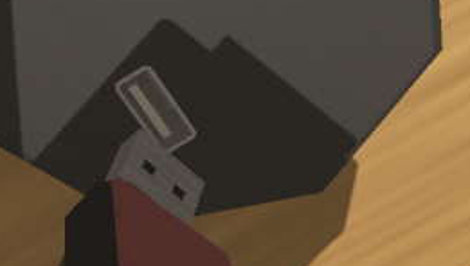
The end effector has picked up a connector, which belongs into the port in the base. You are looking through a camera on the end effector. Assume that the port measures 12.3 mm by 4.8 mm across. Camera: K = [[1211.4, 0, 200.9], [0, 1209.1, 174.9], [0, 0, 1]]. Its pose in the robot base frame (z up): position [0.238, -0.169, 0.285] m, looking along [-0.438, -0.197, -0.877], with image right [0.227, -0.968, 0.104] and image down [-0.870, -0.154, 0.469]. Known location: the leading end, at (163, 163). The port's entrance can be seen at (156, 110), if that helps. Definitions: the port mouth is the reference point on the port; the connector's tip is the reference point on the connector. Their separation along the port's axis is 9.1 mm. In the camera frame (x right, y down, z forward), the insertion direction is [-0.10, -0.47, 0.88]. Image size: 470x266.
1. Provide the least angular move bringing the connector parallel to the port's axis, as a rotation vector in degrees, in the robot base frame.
[16, 13, 0]
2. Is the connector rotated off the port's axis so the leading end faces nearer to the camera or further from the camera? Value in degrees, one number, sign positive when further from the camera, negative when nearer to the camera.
-7
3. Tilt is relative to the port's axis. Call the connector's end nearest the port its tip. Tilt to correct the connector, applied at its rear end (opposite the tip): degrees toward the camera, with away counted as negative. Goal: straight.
7°
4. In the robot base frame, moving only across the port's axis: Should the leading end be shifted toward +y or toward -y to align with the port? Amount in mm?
+y, 1.1 mm
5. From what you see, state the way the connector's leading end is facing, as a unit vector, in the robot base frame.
[0.23, -0.26, -0.94]
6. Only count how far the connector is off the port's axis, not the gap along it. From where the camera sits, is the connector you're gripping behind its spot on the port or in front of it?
Behind
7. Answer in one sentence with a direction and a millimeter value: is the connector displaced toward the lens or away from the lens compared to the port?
It is displaced 3.8 mm away from the lens.
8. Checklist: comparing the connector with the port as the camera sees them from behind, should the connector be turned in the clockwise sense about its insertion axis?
Yes
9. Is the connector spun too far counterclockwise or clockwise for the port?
Counterclockwise
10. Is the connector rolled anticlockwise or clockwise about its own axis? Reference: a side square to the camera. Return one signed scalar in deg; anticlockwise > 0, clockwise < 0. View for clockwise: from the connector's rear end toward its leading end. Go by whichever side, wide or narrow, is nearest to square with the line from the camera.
-23
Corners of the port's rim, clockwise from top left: (117, 86), (146, 68), (192, 134), (164, 151)
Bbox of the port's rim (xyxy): [117, 68, 192, 151]
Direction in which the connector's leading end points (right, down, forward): [0.21, -0.60, 0.78]
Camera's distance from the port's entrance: 17.3 cm
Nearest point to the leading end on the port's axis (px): (160, 139)
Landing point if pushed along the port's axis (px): (158, 134)
